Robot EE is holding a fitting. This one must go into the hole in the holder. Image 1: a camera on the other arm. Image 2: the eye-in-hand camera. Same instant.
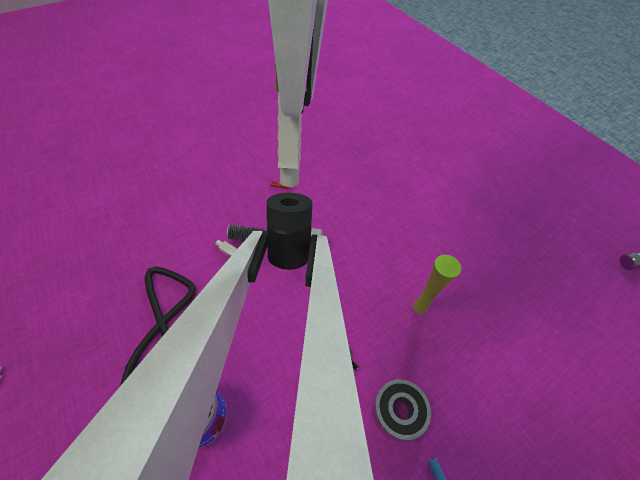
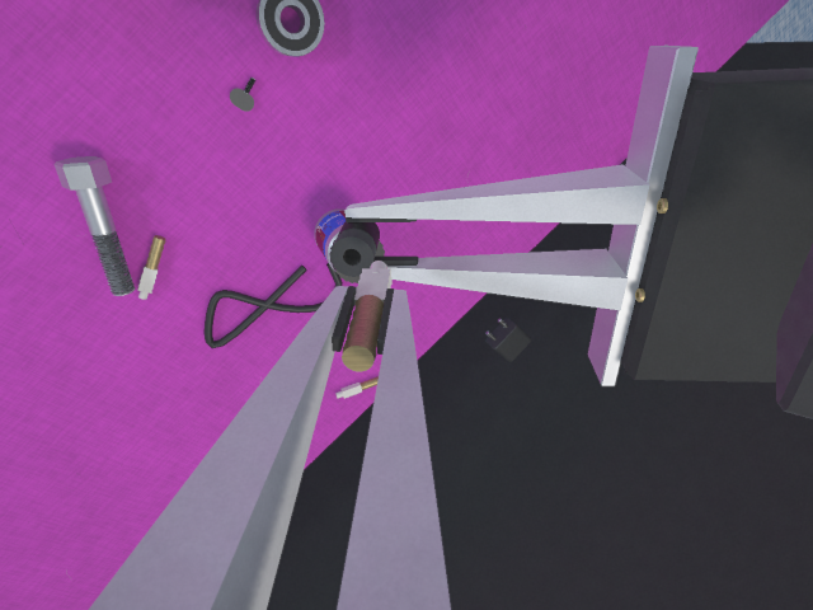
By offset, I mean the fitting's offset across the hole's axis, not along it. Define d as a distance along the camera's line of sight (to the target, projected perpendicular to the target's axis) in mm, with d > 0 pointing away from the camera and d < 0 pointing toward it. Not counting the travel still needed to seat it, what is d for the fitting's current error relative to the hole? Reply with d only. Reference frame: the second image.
-5.0
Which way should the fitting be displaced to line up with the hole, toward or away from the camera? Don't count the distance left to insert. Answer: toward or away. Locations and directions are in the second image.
away
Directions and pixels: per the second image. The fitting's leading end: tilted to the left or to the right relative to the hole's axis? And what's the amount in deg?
0 degrees
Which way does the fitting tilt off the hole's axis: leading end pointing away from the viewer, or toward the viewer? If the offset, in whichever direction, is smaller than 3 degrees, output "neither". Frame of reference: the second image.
neither
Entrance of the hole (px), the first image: x=289, y=201
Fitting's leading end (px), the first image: x=289, y=183
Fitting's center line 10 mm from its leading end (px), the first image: x=289, y=150
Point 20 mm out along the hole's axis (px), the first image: x=290, y=144
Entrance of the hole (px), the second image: x=352, y=257
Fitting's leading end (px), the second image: x=379, y=267
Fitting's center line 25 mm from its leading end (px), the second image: x=370, y=304
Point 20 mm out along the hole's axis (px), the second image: x=342, y=282
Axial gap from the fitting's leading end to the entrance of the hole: 11.5 mm
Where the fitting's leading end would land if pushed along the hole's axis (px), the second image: x=382, y=253
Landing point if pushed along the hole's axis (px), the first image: x=289, y=216
